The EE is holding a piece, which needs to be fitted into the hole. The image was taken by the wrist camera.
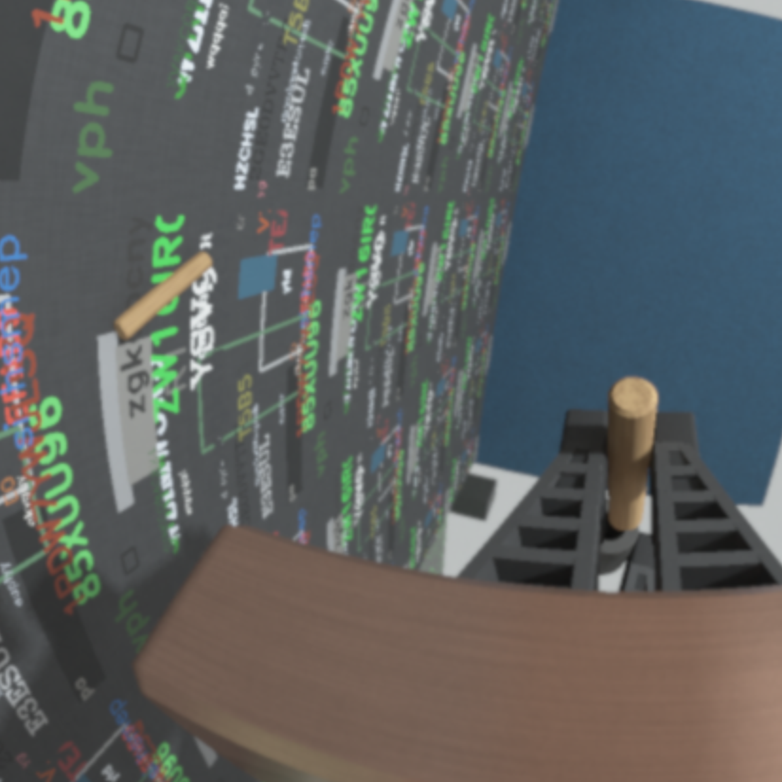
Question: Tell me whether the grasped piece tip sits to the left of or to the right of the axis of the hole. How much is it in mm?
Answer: 3 mm right
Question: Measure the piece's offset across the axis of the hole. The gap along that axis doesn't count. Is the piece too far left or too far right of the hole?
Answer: right
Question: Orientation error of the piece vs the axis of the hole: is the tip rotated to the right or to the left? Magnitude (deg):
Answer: 6° right
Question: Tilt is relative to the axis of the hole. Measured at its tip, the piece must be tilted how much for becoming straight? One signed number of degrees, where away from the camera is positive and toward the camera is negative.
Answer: +2°
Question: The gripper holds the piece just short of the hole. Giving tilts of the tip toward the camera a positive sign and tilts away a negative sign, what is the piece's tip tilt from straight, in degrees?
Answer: +2°
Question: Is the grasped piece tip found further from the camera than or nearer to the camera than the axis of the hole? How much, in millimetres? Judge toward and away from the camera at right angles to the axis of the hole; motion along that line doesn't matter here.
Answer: 1 mm nearer
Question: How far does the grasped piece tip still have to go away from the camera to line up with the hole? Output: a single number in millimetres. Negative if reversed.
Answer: +1
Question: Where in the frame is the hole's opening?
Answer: [608, 525]
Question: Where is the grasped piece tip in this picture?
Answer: [625, 516]
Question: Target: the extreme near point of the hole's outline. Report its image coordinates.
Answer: [603, 539]
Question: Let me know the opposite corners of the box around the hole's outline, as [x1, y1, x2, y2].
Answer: [592, 511, 624, 540]
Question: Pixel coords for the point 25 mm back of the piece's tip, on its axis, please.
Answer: [627, 476]
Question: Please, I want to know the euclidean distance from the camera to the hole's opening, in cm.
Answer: 16.6 cm
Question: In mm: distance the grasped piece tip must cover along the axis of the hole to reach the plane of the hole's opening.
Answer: 14 mm
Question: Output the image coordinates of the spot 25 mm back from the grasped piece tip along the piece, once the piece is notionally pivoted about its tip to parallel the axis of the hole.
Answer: [638, 482]
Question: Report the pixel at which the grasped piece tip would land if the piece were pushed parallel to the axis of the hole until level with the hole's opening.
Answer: [619, 531]
